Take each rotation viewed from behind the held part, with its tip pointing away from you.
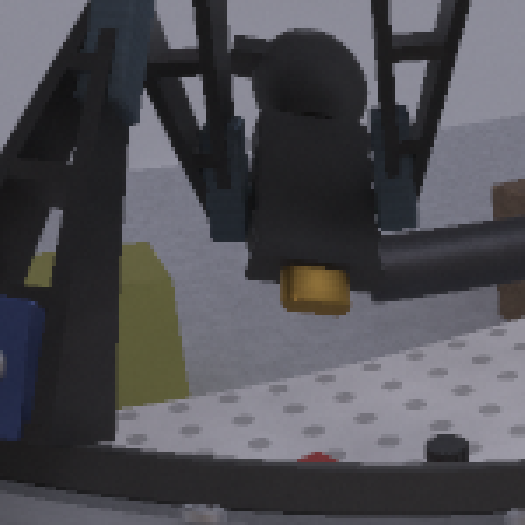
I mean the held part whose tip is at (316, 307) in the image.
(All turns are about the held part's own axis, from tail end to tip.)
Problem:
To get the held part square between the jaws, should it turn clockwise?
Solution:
yes
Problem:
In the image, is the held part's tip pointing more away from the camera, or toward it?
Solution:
toward
